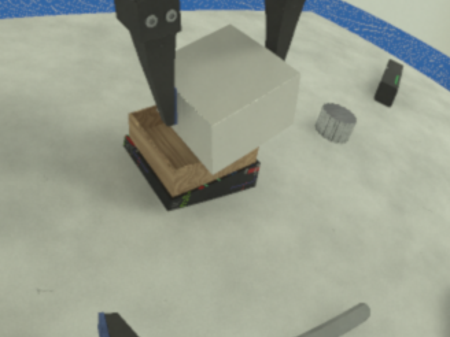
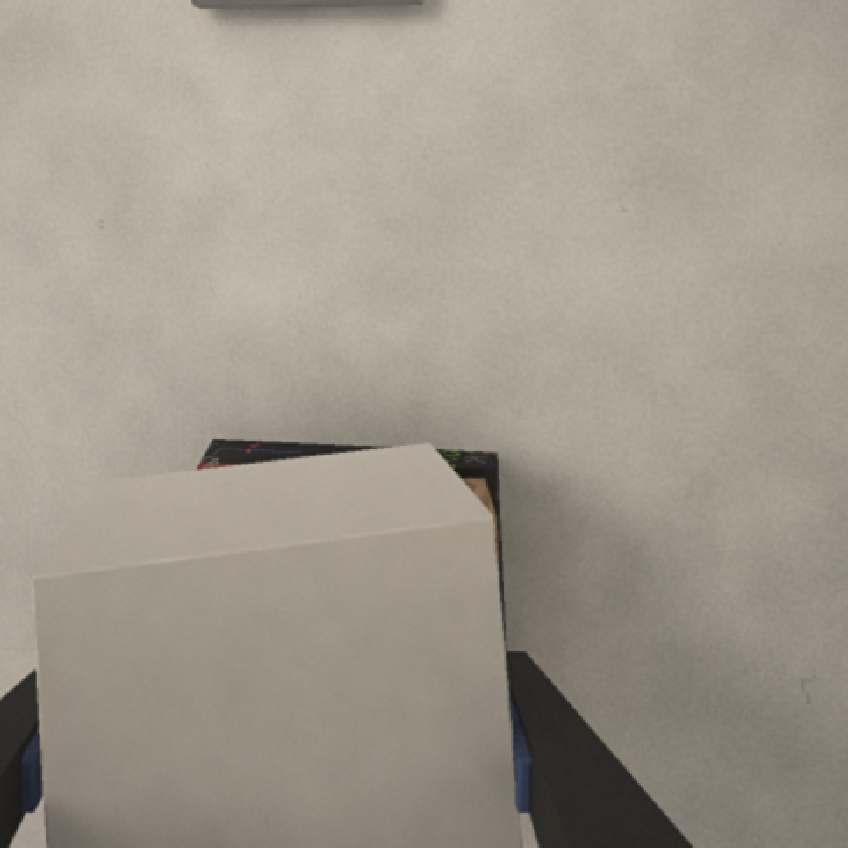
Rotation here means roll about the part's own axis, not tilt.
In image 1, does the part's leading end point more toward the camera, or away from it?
away
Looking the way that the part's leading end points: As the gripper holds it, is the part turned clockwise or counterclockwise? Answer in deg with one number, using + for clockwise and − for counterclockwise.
-5
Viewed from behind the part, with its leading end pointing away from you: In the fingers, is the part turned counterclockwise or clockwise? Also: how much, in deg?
counterclockwise, 5°
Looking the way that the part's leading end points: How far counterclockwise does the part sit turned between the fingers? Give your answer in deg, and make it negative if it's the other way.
5
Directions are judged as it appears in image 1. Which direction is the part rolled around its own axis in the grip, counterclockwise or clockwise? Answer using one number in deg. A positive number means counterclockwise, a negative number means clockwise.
5
